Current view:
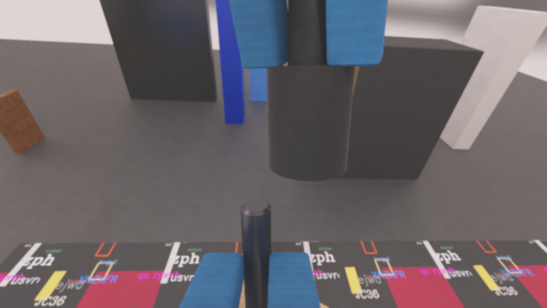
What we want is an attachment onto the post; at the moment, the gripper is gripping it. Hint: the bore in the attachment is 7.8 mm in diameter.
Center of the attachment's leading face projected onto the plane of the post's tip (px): (305, 194)
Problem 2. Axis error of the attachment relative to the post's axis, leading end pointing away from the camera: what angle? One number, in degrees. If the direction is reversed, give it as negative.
1
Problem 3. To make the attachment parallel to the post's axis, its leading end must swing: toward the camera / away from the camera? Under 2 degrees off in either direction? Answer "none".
none
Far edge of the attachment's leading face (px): (303, 153)
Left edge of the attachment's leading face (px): (268, 165)
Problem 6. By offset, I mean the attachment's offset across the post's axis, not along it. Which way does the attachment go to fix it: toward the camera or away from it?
Toward the camera, 6 mm.
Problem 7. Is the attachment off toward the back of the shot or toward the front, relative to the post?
Toward the back
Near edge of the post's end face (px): (254, 211)
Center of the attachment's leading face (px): (306, 165)
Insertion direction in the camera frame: [0.00, 0.96, 0.27]
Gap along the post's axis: 8 mm
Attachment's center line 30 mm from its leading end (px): (310, 33)
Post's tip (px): (255, 204)
